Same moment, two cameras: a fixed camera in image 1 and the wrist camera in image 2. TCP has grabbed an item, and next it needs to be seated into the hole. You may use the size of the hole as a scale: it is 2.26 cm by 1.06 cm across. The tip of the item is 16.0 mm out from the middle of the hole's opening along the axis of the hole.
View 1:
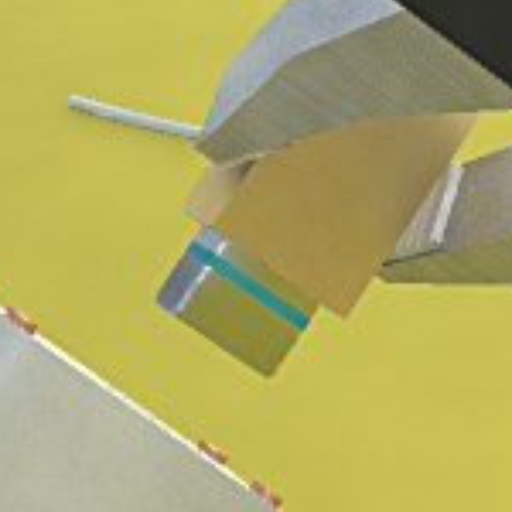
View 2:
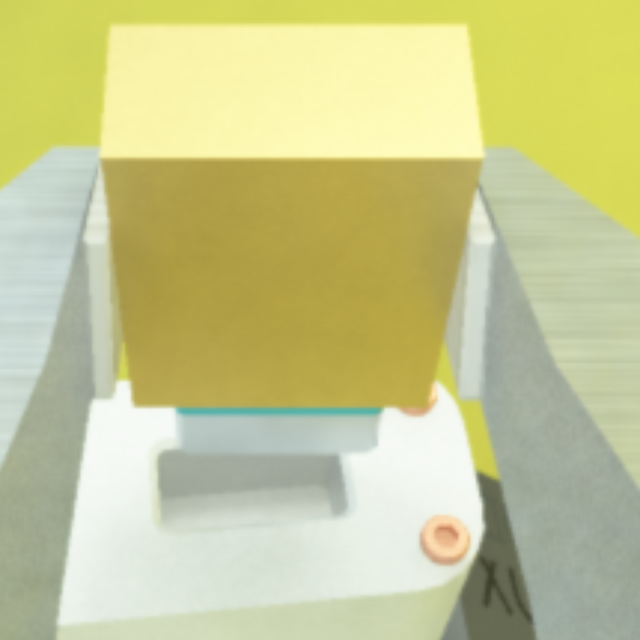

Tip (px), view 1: [211, 340]
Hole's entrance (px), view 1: [145, 413]
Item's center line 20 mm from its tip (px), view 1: [278, 240]
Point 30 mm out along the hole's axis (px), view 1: [251, 265]
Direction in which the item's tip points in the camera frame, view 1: [-0.56, 0.83, -0.07]
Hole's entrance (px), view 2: [251, 478]
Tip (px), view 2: [276, 415]
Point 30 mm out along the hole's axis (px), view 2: [263, 352]
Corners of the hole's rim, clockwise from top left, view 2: [155, 446], [337, 431], [350, 511], [161, 528]
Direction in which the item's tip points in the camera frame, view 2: [0.00, 0.60, 0.80]
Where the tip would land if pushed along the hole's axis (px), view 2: [269, 477]
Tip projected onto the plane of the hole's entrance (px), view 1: [155, 420]

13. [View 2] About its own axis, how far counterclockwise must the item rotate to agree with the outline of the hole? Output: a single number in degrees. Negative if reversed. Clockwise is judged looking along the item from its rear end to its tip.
6

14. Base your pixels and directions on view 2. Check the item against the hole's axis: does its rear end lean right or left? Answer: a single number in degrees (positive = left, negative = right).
2

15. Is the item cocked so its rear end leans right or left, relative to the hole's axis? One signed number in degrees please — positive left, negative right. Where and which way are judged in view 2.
2

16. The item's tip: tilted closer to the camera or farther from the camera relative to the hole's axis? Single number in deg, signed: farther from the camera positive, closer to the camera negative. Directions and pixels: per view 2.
1

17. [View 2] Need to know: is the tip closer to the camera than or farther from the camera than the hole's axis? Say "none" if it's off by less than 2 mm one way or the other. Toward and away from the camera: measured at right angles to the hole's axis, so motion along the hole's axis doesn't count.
none

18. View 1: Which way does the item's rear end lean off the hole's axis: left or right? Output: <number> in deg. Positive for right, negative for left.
-2

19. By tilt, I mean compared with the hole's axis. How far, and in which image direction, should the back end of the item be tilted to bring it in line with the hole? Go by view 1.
2° to the right

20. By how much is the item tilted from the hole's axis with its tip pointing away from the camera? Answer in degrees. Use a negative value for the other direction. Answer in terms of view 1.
1

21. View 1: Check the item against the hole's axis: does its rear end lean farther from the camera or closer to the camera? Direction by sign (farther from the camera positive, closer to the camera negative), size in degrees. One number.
-1
